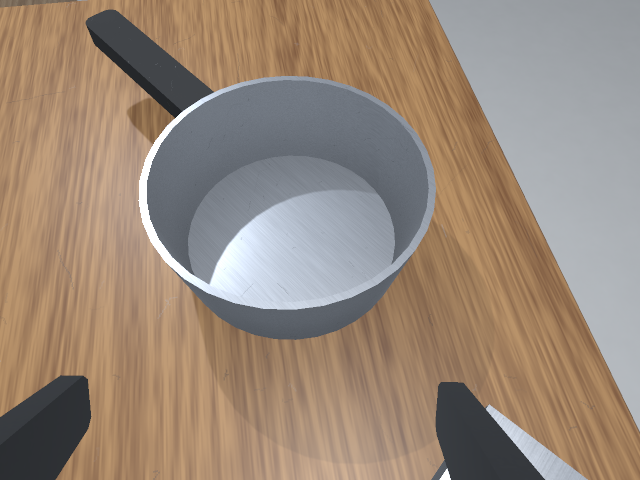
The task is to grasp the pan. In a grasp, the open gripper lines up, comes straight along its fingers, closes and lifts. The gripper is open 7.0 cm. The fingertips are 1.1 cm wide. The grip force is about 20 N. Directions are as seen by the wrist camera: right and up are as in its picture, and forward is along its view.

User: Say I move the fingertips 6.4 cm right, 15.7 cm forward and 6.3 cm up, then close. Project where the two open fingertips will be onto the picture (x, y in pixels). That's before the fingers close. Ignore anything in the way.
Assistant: (354, 180) and (489, 183)

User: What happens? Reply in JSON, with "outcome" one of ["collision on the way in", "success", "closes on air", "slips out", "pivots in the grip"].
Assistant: {"outcome": "pivots in the grip"}

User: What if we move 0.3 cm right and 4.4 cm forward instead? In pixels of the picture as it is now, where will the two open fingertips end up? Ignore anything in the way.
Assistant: (172, 349) and (412, 353)

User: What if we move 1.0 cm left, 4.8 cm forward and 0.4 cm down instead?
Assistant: (131, 360) and (366, 364)

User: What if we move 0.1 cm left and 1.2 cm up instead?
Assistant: (83, 340) and (430, 347)

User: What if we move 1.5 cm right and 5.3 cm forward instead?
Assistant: (219, 343) and (446, 347)

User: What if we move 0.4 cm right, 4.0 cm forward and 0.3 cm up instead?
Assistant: (168, 341) and (415, 346)

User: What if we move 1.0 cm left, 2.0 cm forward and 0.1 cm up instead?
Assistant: (85, 366) and (375, 371)

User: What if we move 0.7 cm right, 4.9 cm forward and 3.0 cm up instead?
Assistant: (188, 246) and (422, 250)
